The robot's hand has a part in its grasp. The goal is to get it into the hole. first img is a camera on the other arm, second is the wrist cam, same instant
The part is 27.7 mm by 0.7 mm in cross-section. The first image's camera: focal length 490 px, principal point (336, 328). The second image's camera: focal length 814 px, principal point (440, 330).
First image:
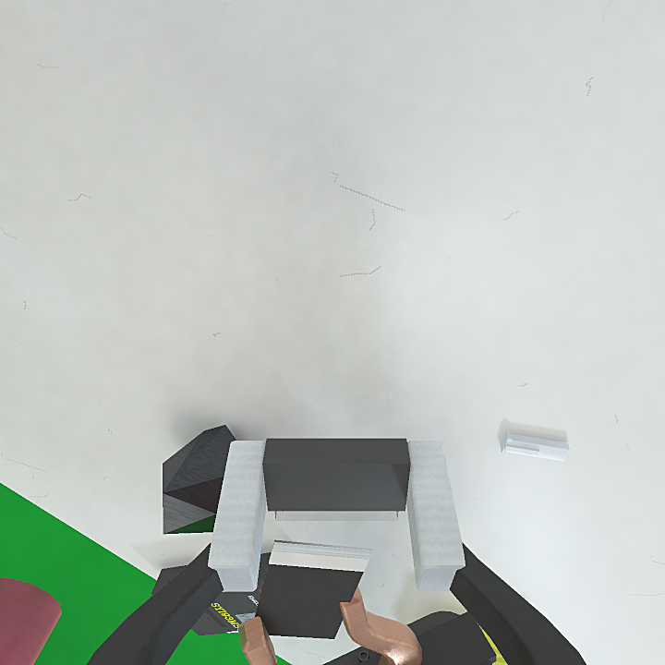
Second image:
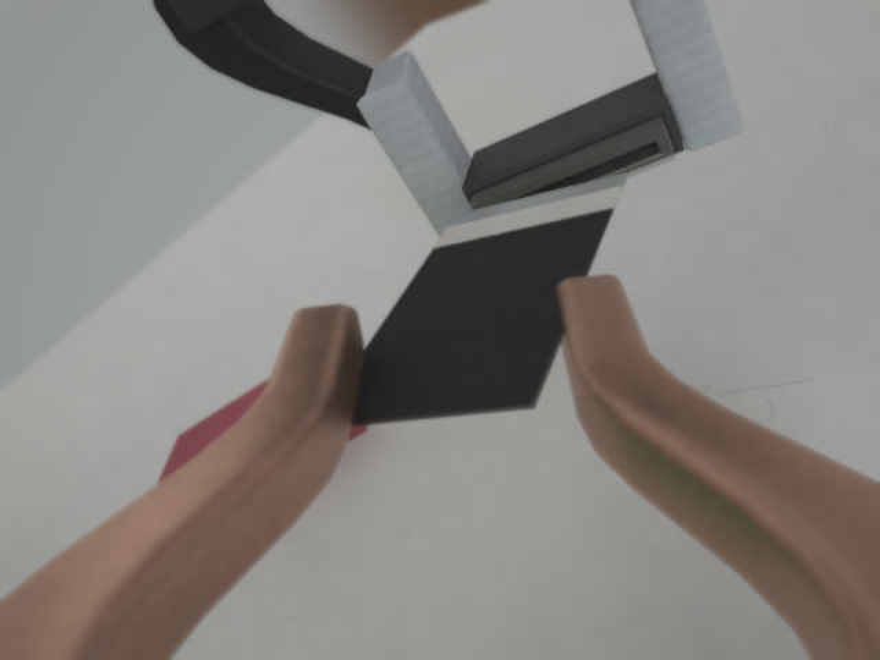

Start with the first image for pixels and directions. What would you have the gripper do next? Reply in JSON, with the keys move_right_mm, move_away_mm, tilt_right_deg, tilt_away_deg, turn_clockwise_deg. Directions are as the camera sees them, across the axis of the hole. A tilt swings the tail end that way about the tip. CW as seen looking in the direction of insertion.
{"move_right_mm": 3.4, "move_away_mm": 3.5, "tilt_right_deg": 13, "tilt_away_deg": 0, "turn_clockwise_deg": -3}

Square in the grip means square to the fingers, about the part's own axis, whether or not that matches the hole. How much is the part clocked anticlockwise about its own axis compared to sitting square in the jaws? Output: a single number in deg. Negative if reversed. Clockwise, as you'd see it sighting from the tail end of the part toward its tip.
17.7

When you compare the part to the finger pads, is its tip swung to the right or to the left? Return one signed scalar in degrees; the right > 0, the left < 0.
20.6
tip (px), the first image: (324, 545)
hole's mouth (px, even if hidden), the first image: (336, 512)
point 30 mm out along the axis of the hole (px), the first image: (336, 576)
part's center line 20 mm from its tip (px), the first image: (310, 586)
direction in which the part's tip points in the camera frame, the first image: [0.22, -0.83, -0.51]
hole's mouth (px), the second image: (568, 184)
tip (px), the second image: (536, 196)
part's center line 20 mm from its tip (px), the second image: (495, 270)
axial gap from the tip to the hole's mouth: 9 mm
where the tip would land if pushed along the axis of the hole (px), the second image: (539, 172)
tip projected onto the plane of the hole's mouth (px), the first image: (324, 523)
